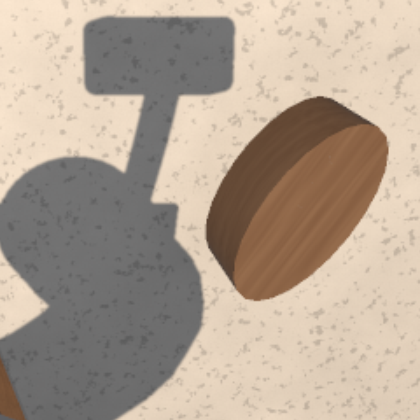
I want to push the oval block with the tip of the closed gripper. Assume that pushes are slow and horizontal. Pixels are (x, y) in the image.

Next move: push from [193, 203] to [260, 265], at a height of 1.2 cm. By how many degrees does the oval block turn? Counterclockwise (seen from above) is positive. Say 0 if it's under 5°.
44
